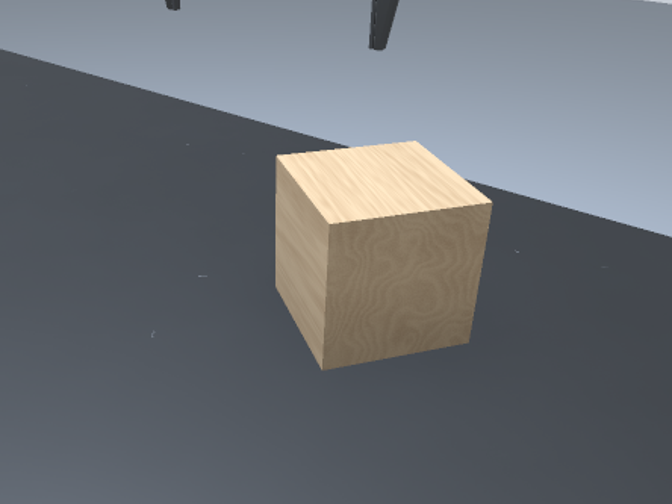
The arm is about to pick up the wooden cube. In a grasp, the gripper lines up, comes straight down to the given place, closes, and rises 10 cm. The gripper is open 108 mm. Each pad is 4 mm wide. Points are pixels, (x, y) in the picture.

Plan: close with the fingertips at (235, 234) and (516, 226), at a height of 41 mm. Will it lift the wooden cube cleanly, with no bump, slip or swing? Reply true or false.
true
